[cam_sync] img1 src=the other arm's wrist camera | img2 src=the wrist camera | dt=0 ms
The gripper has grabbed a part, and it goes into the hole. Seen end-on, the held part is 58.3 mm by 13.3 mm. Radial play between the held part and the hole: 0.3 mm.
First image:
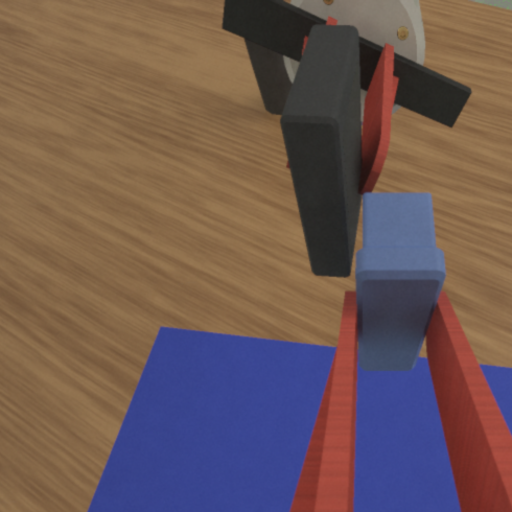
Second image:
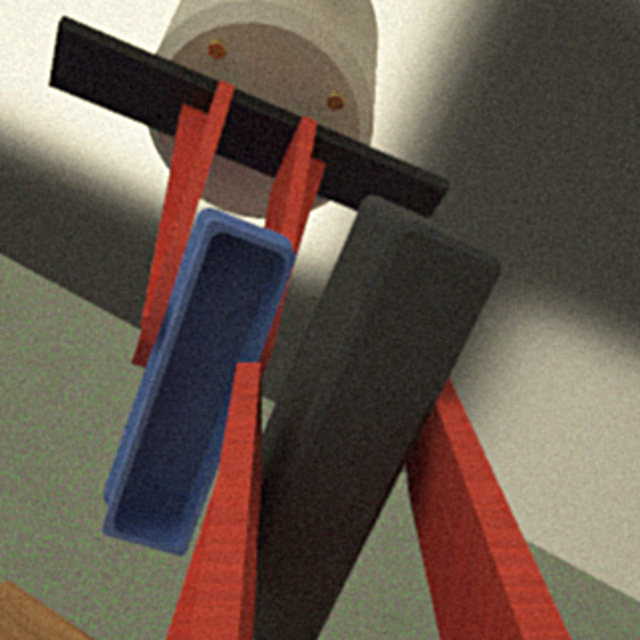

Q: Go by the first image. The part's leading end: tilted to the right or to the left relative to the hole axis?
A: left

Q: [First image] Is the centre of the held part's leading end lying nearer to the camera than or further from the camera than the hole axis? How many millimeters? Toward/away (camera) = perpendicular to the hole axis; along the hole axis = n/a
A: nearer, 14 mm

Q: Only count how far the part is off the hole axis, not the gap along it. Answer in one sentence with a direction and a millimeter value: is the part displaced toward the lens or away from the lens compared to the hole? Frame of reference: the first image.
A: It is displaced 14 mm toward the lens.

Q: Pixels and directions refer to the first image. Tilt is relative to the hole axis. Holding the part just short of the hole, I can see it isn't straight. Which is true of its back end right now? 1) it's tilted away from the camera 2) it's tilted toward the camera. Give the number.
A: 1

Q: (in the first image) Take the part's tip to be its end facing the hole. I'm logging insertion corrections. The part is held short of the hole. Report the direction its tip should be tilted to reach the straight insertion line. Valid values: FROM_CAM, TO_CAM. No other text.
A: FROM_CAM

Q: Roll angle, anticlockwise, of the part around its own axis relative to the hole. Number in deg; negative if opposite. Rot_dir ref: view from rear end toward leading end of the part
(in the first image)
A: -1.3

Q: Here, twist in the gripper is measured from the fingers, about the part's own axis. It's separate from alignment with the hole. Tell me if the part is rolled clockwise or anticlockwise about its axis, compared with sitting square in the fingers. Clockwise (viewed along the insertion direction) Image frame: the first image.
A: clockwise

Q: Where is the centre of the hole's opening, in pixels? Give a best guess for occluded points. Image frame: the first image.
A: (390, 263)

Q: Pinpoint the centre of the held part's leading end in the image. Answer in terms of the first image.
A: (321, 216)

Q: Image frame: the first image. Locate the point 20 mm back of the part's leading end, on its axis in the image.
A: (332, 168)

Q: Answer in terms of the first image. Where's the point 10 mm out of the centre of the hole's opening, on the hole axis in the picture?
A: (389, 237)

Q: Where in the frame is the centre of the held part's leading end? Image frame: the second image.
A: (331, 365)

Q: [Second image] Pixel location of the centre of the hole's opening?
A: (196, 397)

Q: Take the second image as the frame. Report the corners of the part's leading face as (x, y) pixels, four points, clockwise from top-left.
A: (368, 199), (430, 226), (299, 510), (243, 489)

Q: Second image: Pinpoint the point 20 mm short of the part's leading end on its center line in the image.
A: (338, 401)

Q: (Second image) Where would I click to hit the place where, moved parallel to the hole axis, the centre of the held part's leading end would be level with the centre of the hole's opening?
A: (325, 358)

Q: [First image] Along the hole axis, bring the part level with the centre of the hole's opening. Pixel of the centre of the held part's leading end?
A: (320, 234)

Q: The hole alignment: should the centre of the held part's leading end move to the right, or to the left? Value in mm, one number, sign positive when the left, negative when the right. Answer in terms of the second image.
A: 24

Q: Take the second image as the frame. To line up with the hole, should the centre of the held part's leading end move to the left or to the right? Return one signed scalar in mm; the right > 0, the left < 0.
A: -24
